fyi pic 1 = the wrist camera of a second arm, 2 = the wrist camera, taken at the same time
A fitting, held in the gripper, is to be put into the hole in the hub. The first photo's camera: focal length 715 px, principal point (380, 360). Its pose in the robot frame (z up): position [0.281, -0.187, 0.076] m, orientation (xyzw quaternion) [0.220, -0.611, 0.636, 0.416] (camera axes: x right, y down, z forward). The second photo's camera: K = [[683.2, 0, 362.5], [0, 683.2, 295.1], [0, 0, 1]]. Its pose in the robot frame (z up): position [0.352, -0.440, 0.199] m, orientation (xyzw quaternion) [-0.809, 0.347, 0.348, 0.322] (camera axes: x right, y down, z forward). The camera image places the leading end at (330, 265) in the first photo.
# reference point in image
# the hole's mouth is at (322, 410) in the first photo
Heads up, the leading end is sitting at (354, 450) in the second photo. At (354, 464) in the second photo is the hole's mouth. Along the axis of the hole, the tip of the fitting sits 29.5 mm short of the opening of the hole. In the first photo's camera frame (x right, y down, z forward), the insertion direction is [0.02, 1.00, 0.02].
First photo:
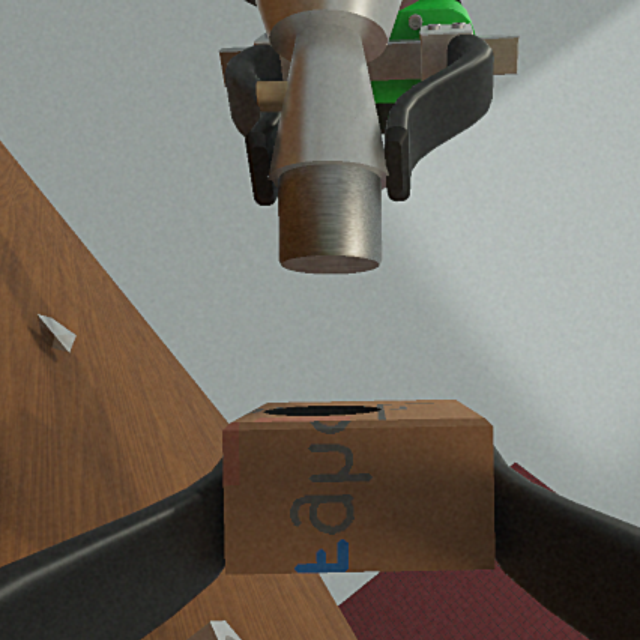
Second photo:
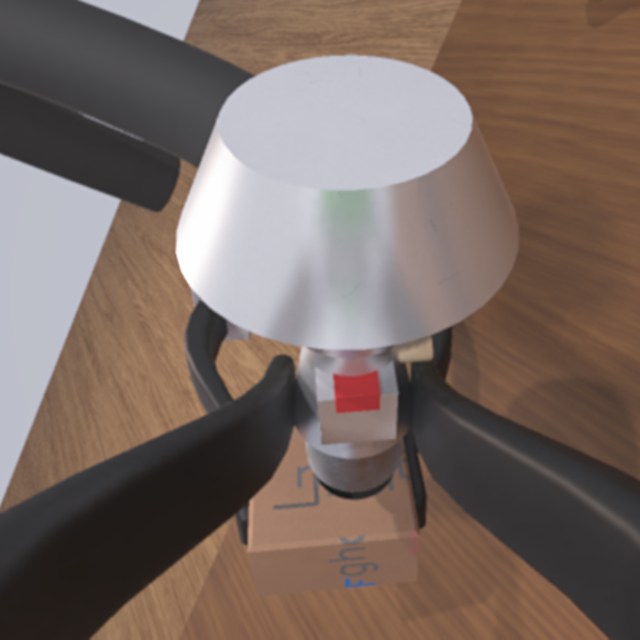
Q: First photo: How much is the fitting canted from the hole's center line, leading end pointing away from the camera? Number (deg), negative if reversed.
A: -4.7

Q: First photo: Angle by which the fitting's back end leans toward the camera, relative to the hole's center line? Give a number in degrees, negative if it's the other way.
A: -4.7

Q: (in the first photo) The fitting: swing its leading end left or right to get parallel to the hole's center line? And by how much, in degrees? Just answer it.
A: right, 0.6°

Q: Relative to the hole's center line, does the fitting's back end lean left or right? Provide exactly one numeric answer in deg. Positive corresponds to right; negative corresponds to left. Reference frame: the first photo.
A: +0.6

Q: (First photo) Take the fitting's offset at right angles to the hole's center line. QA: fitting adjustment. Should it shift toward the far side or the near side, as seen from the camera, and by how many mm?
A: Near side, 16.9 mm

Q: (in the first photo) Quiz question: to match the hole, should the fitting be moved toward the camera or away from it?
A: Toward it
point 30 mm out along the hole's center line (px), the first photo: (319, 252)
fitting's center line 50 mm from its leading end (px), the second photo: (350, 300)
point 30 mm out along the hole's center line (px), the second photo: (352, 393)
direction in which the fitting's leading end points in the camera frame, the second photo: [0.01, 0.70, 0.71]
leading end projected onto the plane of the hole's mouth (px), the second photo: (356, 519)
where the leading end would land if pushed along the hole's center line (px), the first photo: (333, 403)
